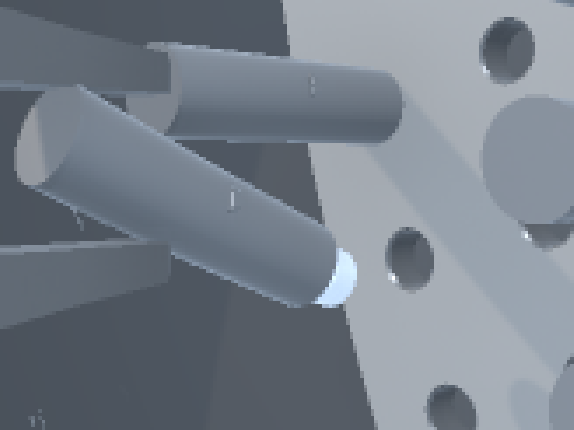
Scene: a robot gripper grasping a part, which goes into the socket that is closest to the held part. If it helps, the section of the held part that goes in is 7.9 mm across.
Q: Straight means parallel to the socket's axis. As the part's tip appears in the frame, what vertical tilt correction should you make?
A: Tip tilted up

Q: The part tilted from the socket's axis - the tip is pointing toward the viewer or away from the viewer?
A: away

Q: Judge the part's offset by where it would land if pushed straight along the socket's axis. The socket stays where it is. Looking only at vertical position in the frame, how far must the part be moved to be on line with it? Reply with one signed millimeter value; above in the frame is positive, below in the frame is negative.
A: +1.3 mm

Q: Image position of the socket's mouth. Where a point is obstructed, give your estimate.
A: [409, 259]

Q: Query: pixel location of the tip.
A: [335, 279]

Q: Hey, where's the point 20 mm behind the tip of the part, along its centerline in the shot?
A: [234, 230]

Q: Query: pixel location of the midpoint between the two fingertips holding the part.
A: [153, 167]

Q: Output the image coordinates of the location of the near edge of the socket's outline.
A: [431, 256]

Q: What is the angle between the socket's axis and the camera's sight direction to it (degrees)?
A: 38

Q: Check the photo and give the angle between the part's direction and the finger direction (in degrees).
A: 22

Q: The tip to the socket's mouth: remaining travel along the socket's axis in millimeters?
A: 17.1 mm

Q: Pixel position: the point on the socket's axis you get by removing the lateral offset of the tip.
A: [332, 269]

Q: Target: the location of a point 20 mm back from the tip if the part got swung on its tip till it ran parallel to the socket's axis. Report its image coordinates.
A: [226, 293]

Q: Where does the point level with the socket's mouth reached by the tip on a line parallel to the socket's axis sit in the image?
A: [411, 268]

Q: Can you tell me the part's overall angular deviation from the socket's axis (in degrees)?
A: 22
